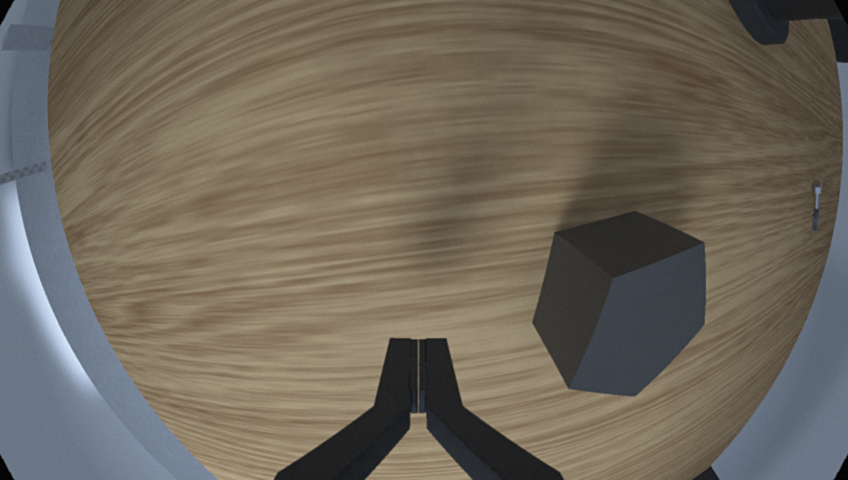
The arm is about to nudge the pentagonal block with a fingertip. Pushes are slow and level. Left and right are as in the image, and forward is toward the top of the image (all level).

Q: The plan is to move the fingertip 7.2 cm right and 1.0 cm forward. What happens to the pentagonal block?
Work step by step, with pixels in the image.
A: The push goes from [418, 350] to [605, 314].
In the image, it goes mostly right.
The center of mass is at [623, 304]. Projected to the push's height, it's at [626, 307].
The push's line passes through the center of mass.
Pushing right, through the center of mass, slides it with almost no turn.
Answer: It slides along with almost no turn.

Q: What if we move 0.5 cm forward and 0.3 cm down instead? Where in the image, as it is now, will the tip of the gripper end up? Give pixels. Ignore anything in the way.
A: [418, 334]

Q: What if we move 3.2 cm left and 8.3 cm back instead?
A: [360, 459]
